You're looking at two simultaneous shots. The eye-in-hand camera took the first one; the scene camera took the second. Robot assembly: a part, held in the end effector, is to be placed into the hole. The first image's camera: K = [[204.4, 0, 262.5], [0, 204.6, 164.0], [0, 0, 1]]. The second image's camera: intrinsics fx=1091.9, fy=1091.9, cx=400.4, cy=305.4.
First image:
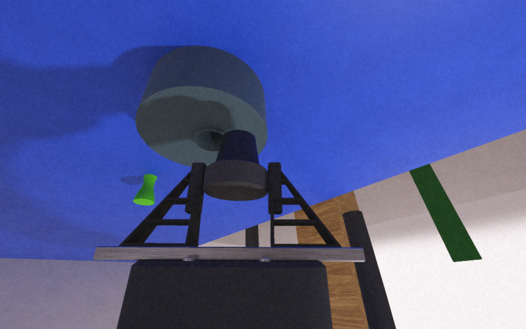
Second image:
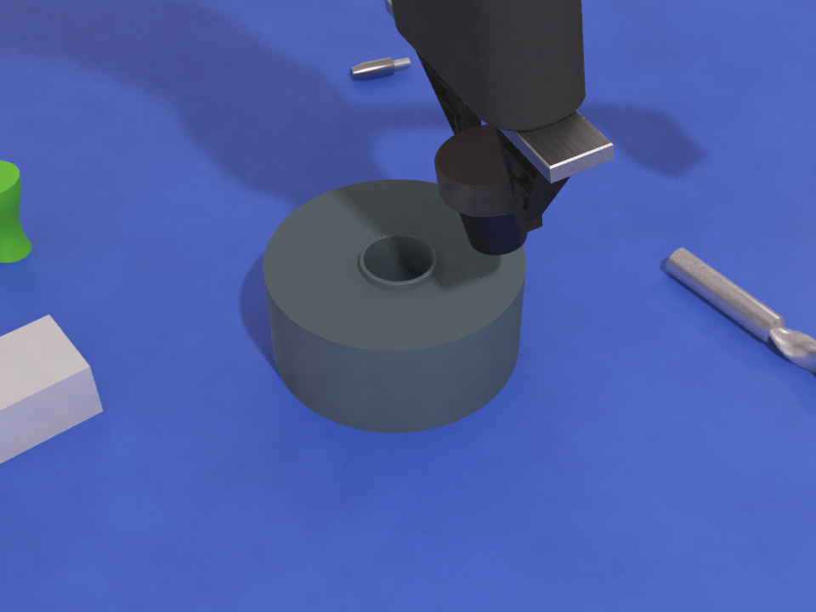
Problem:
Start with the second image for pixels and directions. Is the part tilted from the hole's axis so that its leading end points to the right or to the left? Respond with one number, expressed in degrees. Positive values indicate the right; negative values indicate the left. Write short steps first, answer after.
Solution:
Leading end at (498, 236)
30 mm back along its center line: (490, 169)
If it were straight, that would be at (502, 169)
The difference has a component of 12.1 px to the left
At about 2.9 px/mm, that's 12.1 / 2.9 = 4.2 mm
Its back end leans asin(4.2 / 30) = 8° that way, so its leading end points to the right
Final answer: 8

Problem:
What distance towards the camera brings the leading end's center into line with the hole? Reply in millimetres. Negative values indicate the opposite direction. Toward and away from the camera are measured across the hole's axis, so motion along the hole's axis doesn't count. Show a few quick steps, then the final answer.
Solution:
The second image: leading end at (498, 236), hole at (398, 258)
The first image: leading end at (239, 138), hole at (211, 141)
Let g be the gap along the axis, d the offset away from the second image's camera, and s the offset to the right in the second image
s ≈ 37.2 mm
In the second image it looks 7.3 mm out along the axis: 0.76 g + 0.65 d - 0.04 s = 7.3
In the first image it looks 17.1 mm across the axis (right is positive): -0.99 d + 0.15 s = 17.1
Solving: g = 21.5 mm, d = -11.6 mm
Final answer: -11.6

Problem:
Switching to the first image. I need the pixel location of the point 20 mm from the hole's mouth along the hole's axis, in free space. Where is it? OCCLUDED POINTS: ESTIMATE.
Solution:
(209, 162)

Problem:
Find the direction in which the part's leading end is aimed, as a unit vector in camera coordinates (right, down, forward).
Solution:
[0.01, -0.91, 0.41]

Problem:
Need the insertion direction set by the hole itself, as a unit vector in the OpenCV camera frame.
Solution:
[-0.05, -0.85, 0.52]

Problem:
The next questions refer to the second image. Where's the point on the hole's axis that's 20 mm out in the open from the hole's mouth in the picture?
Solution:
(397, 217)

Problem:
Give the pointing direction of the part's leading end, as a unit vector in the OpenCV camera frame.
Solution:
[0.15, 0.73, 0.67]

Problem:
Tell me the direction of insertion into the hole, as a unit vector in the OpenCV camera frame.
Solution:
[0.01, 0.73, 0.68]

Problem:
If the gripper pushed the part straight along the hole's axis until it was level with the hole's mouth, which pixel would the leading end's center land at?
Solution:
(495, 279)

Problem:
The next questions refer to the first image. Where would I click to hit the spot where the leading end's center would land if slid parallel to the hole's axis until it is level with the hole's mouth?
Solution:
(239, 115)

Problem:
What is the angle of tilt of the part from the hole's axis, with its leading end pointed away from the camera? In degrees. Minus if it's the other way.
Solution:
-8

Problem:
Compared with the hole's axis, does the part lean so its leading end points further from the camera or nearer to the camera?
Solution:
Nearer
